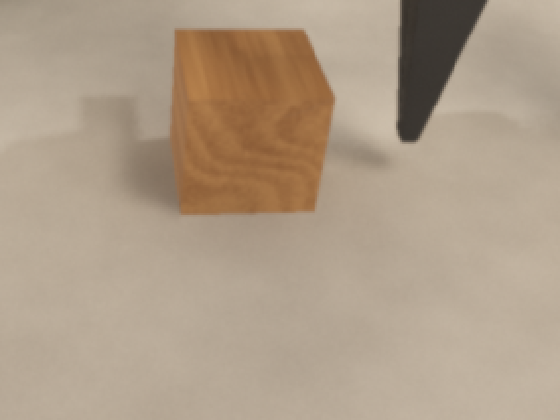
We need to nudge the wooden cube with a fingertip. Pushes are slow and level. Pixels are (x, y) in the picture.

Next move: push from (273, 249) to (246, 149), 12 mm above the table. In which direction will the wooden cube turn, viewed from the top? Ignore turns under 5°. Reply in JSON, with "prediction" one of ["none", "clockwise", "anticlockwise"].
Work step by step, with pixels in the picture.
In the picture, it goes mostly up.
The center of mass is at (244, 119). Projected to the push's height, it's at (242, 134).
The push's line passes through the center of mass.
Pushing up, through the center of mass, slides it with almost no turn.
Answer: {"prediction": "none"}
